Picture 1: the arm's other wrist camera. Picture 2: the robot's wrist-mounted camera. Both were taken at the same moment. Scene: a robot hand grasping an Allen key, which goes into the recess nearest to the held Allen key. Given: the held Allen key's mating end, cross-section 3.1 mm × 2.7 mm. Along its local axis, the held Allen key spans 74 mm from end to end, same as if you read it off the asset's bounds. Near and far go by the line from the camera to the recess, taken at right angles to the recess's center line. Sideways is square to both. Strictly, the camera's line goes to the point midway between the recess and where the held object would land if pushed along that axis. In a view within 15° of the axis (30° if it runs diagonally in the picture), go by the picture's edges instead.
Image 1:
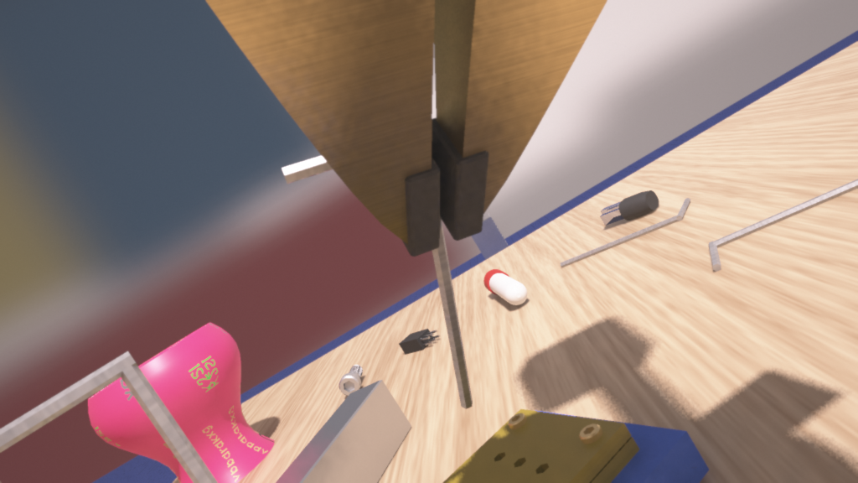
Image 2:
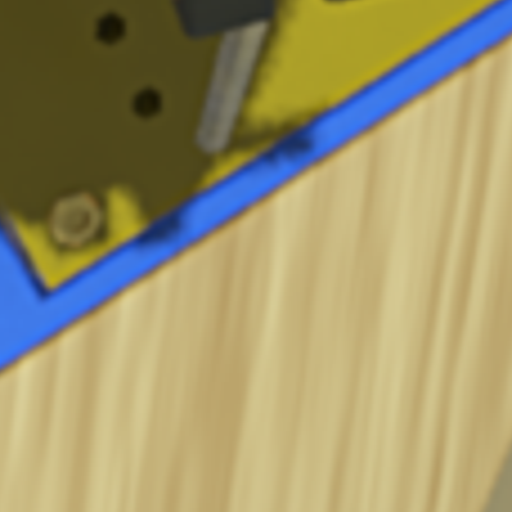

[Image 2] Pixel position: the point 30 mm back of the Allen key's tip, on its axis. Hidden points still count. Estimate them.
(240, 44)

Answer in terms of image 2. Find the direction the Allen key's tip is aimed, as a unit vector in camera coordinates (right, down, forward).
[-0.10, 0.31, 0.94]

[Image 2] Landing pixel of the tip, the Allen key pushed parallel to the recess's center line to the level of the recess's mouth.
(147, 103)

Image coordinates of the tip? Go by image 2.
(212, 137)

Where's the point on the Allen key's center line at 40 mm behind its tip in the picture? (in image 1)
(444, 276)

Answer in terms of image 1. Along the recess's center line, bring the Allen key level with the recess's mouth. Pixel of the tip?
(499, 456)

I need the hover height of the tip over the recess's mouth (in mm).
16 mm

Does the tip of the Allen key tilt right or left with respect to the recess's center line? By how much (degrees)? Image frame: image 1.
left, 15 degrees

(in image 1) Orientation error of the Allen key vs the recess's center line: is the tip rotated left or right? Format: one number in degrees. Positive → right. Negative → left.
-15

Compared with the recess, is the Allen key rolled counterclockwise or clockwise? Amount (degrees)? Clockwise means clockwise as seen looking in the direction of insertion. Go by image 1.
Can't tell exactly from this view: somewhere between 36 degrees clockwise and 1 degree clockwise. I'd look again from closer, or from another side.

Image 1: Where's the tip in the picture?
(467, 404)

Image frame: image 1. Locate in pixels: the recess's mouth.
(499, 456)

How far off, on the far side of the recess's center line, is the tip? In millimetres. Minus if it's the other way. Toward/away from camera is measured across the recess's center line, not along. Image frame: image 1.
0

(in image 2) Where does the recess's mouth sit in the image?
(147, 103)

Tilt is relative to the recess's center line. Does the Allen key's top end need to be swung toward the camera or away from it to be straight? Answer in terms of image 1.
The top end needs to be swung away from the camera.

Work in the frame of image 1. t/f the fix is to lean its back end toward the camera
false

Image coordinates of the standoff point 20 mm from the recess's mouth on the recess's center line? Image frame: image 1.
(458, 391)
